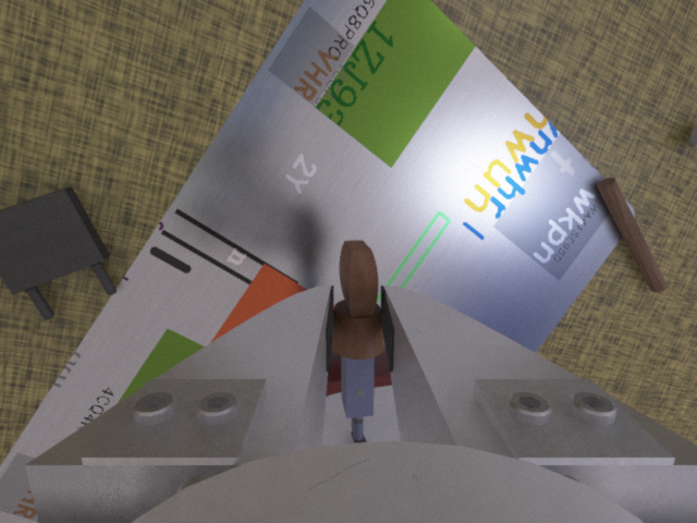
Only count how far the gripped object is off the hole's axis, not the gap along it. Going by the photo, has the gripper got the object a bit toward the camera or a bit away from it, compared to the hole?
A bit away from the camera, 3 mm.
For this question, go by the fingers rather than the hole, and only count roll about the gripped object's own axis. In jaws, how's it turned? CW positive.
-9°
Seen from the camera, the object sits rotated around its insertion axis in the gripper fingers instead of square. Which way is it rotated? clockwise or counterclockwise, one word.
counterclockwise
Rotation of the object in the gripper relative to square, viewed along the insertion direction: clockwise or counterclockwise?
Counterclockwise
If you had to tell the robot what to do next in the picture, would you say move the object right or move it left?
I'd say move it right.
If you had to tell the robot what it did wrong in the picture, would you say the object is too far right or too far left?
I'd say it's too far left.
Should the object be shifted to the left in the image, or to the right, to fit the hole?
It should be shifted to the right.
